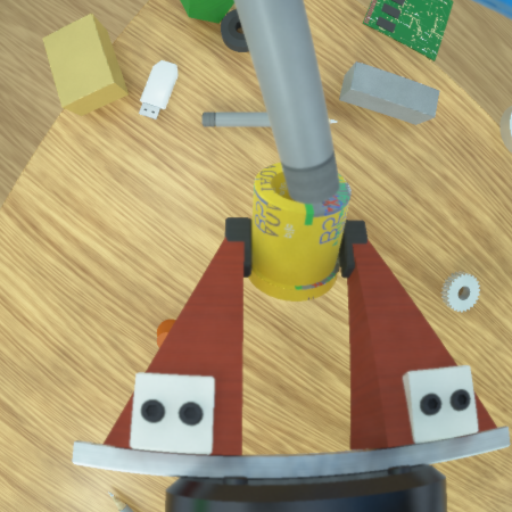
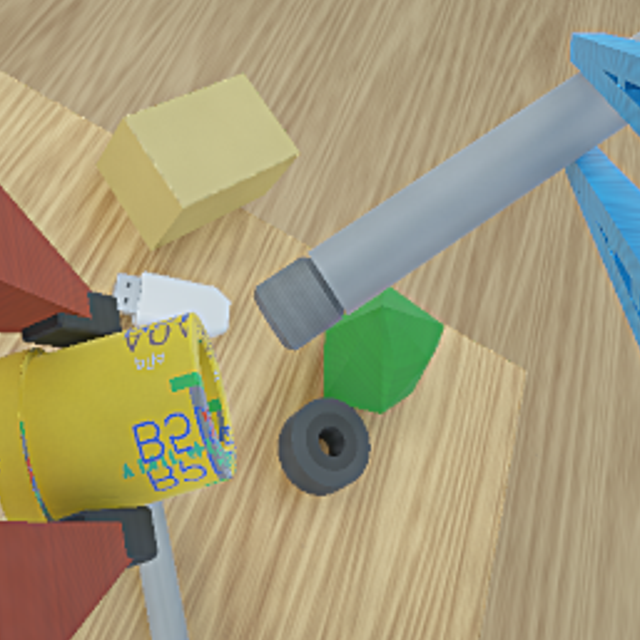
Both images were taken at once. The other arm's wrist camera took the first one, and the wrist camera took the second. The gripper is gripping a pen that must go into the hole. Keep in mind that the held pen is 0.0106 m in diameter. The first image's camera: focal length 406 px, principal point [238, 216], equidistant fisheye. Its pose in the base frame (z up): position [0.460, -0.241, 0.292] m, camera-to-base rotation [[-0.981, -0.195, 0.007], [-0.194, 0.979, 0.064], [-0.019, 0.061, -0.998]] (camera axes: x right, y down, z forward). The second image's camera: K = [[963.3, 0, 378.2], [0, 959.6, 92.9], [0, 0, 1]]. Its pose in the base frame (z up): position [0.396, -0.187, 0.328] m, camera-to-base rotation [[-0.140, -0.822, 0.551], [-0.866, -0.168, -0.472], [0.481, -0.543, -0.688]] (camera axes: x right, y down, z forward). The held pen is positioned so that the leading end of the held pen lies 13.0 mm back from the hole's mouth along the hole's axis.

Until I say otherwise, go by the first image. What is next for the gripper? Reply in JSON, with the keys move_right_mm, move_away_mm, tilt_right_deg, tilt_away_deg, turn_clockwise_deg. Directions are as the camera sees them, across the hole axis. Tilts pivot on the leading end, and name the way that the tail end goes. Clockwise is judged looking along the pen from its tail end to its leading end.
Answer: {"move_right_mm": -2.9, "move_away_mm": 23.8, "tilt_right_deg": 16, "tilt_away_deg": 8, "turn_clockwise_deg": 0}
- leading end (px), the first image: [314, 190]
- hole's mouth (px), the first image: [303, 183]
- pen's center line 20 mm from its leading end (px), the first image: [295, 104]
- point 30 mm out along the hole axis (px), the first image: [315, 77]
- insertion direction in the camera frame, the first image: [-0.02, 0.81, 0.59]
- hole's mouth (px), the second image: [214, 392]
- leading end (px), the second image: [269, 322]
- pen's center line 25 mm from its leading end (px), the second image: [416, 224]
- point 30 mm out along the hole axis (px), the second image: [393, 339]
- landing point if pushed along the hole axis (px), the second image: [178, 348]
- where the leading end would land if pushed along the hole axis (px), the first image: [307, 239]
